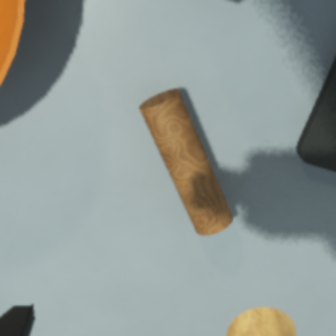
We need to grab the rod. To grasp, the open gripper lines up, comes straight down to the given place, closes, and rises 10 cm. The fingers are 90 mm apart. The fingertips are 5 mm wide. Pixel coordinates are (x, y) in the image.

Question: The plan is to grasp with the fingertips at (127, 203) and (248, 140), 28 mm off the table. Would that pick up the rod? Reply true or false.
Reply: false
